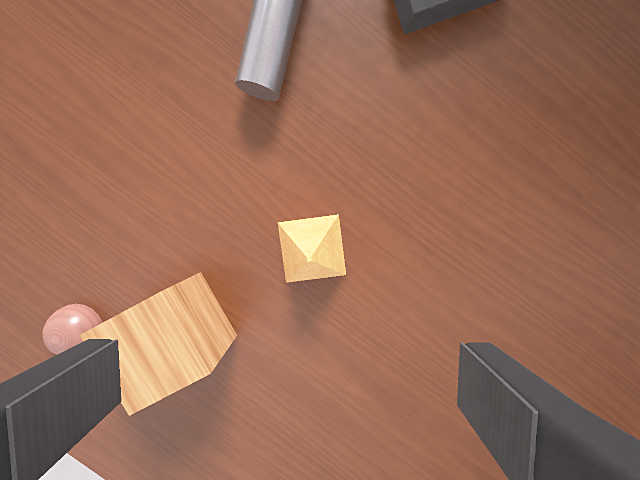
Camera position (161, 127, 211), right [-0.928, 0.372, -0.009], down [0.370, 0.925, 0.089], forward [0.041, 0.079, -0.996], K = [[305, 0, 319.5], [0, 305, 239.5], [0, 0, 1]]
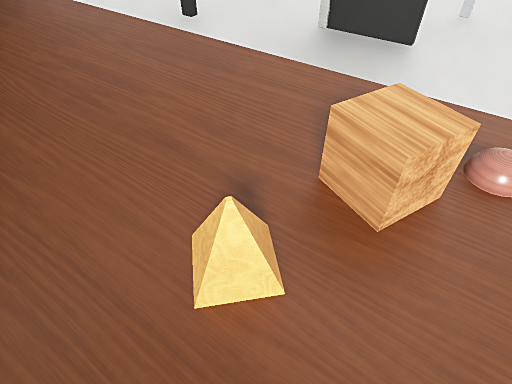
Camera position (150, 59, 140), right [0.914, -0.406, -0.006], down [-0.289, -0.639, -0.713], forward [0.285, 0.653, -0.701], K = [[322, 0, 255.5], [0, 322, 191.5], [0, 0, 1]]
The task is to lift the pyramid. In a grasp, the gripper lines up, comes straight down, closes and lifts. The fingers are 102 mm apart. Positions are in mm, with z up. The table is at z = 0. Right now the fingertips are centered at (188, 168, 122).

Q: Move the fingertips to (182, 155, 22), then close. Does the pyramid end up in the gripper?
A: Yes.

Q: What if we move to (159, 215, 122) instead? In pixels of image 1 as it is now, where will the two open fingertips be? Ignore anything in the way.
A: (270, 473) and (600, 477)

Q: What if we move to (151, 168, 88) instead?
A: (256, 295) and (507, 297)

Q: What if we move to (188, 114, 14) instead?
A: (196, 209) and (354, 209)

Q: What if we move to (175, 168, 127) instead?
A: (150, 362) and (508, 366)

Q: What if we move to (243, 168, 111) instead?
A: (1, 408) and (293, 411)

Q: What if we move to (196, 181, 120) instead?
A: (121, 413) and (446, 417)

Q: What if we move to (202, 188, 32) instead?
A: (212, 332) and (381, 333)
